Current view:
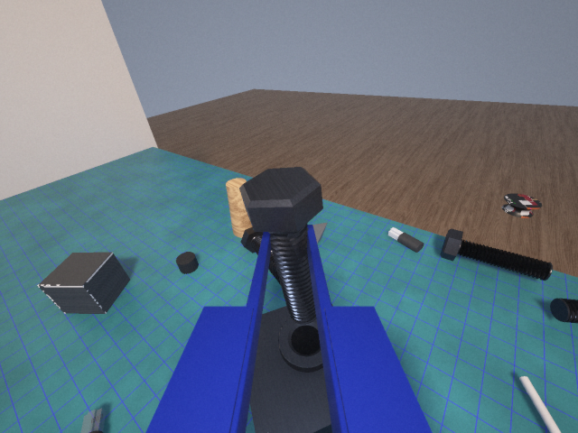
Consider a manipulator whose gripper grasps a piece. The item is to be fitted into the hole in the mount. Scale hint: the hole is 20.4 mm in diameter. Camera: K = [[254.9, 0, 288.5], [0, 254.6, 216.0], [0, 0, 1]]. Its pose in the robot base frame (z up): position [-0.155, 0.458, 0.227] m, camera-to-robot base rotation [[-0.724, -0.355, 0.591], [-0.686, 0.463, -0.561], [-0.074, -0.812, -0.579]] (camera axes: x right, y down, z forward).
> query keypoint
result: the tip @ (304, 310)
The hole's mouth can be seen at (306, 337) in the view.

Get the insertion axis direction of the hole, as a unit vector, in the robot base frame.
[0.00, 0.00, -1.00]
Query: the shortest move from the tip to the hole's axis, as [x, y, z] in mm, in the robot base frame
[-3.8, 3.6, 0.0]
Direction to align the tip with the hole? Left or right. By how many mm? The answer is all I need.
Right, 0.2 mm
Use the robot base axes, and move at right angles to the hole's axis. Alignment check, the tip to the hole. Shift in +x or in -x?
-x
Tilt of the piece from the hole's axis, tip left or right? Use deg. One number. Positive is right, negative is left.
5
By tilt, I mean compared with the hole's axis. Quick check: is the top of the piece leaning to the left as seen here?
Yes.
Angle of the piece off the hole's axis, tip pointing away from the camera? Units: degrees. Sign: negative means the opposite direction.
0
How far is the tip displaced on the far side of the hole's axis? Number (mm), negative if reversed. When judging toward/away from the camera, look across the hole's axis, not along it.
5.2
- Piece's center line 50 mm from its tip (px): (292, 253)
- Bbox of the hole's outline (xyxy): [290, 323, 321, 353]
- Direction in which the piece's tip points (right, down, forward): [0.16, 0.80, 0.58]
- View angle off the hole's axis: 29°
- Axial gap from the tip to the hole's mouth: 22.2 mm
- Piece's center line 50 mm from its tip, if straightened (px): (300, 252)
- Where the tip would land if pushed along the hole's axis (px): (305, 330)
